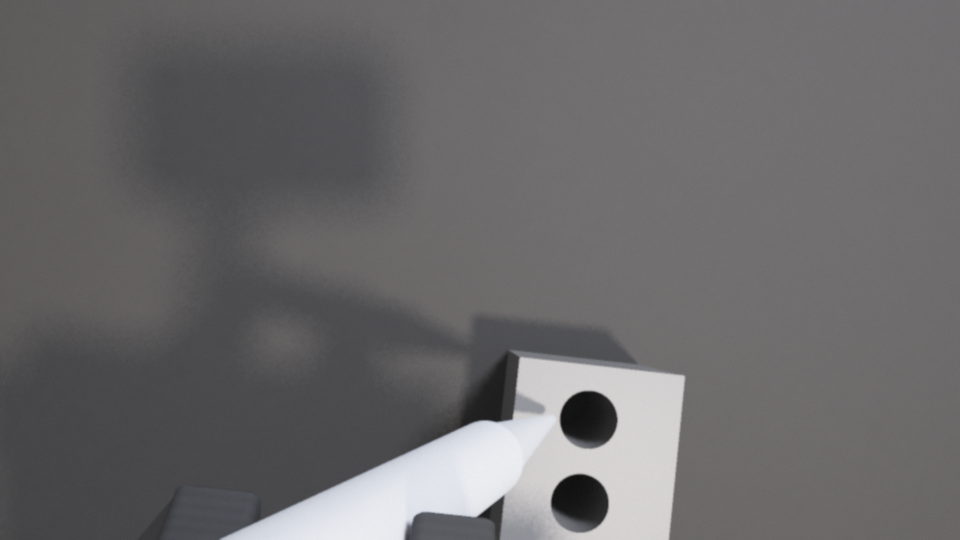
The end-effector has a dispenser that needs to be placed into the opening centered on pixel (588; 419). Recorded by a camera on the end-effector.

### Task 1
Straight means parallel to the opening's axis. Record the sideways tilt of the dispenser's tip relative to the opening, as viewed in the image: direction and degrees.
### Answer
Right, 18.5°
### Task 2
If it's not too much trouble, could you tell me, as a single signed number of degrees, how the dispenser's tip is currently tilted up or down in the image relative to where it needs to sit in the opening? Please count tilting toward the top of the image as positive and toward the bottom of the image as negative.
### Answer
+2.0°
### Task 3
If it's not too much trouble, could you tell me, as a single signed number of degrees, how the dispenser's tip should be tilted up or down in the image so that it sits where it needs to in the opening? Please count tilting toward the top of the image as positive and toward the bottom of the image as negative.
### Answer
-2.0°
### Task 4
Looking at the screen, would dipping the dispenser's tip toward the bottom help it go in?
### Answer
Yes
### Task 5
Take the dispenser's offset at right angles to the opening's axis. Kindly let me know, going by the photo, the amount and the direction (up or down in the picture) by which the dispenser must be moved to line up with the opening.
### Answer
Down, 1 mm
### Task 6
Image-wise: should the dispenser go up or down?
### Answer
Down
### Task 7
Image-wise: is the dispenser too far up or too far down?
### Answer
Too far up
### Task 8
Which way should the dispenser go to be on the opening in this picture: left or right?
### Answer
right
